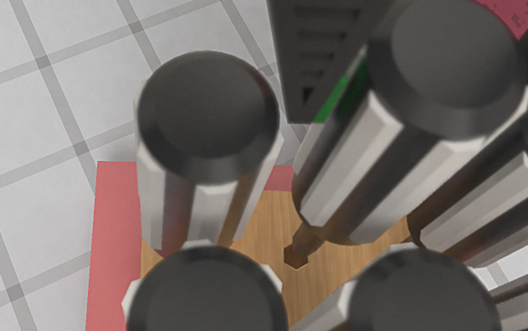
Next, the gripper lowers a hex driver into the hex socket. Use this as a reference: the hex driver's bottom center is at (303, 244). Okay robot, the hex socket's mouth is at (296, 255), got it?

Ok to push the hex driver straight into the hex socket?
Yes. It's lined up and straight, so slide it straight in.
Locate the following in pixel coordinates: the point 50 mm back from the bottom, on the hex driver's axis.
(344, 192)
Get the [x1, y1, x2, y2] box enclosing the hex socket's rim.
[283, 242, 308, 268]
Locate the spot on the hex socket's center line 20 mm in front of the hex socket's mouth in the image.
(308, 239)
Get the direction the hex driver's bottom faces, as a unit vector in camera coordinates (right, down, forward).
[-0.10, 0.43, 0.90]
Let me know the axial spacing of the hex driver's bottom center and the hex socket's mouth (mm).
12.8 mm
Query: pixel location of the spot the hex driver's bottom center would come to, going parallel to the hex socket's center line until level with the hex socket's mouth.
(296, 254)
